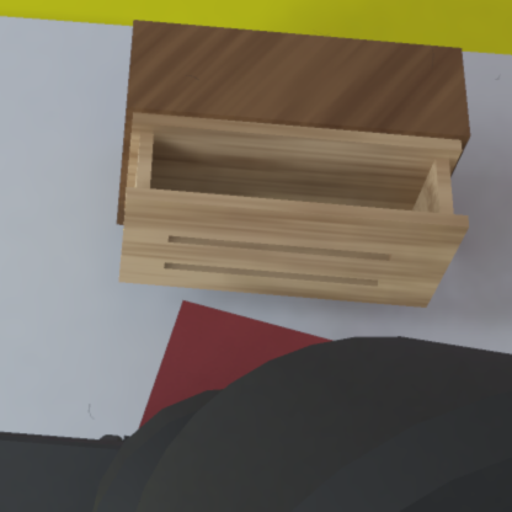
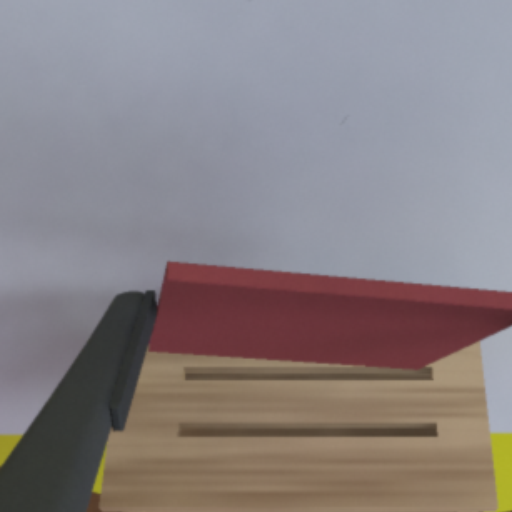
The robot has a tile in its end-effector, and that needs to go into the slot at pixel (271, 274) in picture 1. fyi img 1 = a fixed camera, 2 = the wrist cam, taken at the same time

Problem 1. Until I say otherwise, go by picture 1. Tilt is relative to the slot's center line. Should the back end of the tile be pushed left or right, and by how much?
Right, 10°

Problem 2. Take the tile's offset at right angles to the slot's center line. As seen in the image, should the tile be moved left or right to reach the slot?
Left

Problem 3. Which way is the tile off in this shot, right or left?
It's off to the right.

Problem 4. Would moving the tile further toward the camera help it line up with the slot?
No

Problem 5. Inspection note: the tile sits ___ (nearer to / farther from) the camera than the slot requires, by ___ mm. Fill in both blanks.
Nearer to, 3.1 mm

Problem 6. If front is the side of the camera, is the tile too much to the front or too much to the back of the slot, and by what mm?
Too much to the front, 3.1 mm.

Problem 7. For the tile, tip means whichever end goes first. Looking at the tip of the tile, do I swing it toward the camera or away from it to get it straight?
Toward

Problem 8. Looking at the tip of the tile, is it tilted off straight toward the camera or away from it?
Away

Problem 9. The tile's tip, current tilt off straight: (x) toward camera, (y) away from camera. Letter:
y
